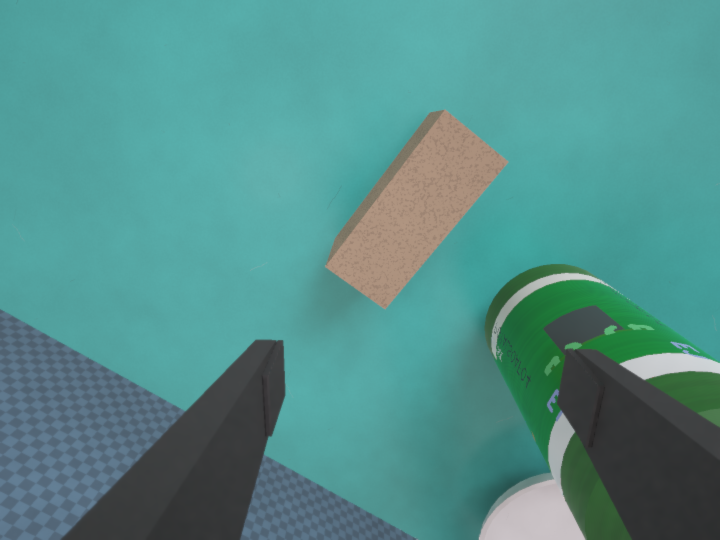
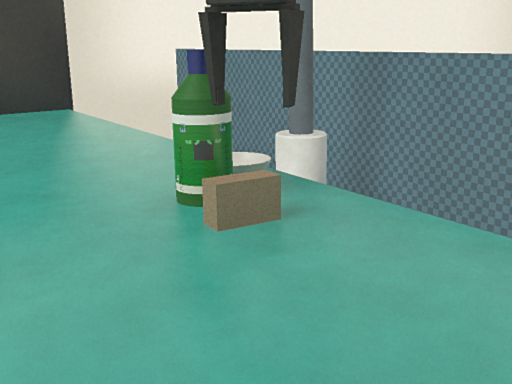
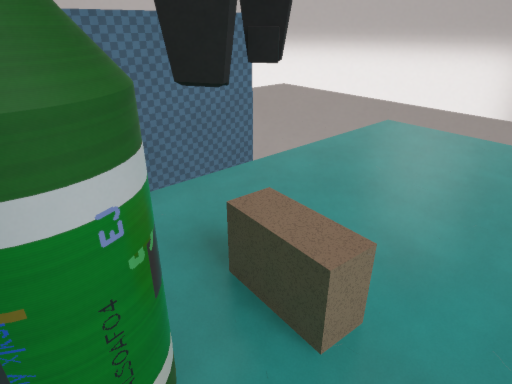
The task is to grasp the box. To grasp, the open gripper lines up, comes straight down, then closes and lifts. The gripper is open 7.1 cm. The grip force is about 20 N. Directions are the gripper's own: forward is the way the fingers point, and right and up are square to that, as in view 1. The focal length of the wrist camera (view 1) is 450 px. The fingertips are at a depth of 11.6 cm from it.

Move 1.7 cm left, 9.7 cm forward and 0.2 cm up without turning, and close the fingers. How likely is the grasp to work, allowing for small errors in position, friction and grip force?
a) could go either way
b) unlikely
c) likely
c

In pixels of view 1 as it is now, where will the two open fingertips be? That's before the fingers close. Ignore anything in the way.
[289, 254] and [442, 258]

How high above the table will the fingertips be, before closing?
1.8 cm

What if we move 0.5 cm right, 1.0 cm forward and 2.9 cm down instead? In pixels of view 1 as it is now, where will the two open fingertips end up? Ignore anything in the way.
[311, 434] and [549, 443]

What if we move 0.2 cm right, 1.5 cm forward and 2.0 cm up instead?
[300, 275] and [558, 282]
